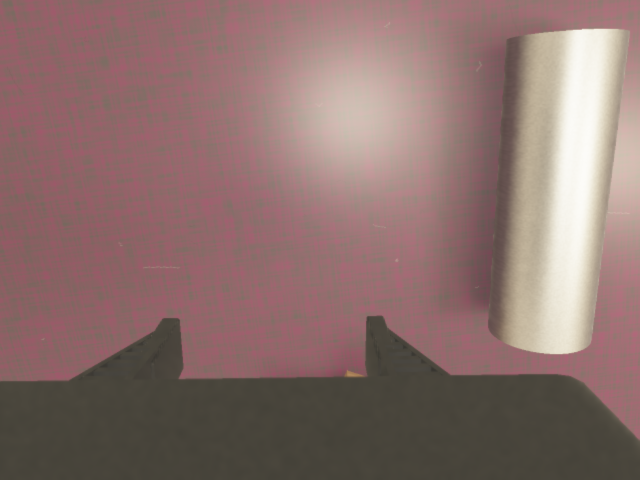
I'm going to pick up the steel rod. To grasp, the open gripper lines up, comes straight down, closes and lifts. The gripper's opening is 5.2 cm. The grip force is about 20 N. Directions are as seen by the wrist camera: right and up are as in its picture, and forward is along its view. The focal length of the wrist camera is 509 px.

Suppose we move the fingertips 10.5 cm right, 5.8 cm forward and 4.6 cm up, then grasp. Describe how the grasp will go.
It's held firmly, and lifts cleanly.
